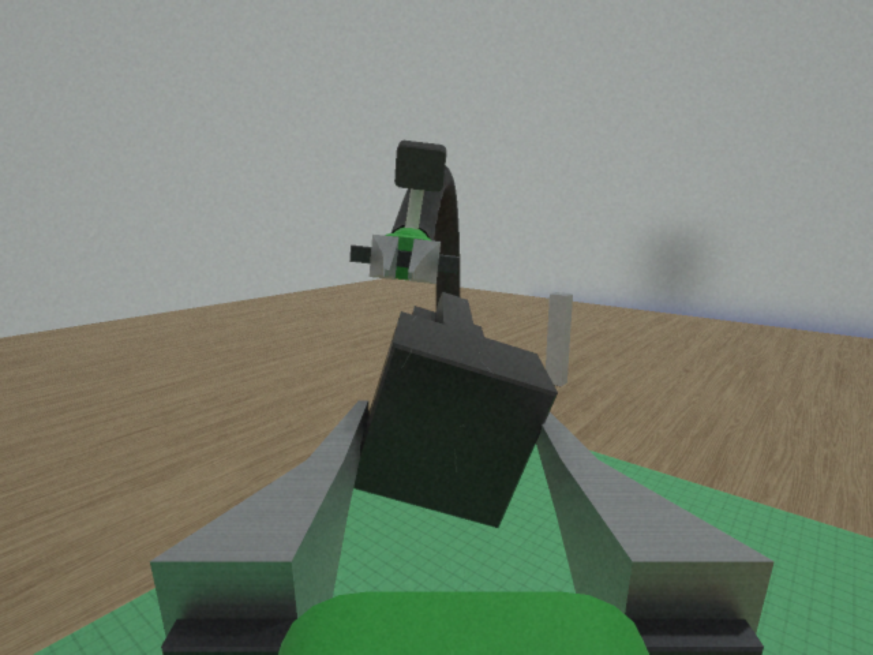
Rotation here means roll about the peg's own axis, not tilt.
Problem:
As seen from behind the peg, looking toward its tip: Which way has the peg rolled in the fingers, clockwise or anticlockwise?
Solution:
Clockwise
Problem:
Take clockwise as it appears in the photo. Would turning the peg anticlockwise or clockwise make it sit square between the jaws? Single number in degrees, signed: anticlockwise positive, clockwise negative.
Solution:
18
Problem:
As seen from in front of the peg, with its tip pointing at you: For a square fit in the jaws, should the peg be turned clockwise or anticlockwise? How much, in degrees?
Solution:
Clockwise, 18°
